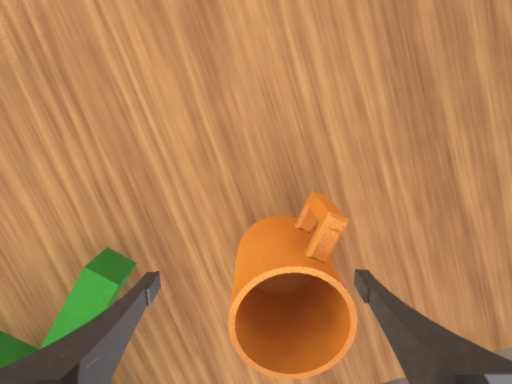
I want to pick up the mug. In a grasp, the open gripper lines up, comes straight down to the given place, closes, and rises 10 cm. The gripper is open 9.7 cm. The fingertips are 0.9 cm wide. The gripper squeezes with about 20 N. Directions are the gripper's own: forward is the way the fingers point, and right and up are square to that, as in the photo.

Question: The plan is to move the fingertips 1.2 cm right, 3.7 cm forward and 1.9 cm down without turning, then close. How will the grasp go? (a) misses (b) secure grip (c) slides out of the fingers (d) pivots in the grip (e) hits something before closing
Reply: b

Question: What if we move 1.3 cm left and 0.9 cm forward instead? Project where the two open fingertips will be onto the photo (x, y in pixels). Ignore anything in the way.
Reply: (140, 270) and (323, 268)

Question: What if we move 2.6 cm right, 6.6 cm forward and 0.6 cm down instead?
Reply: (224, 239) and (360, 238)
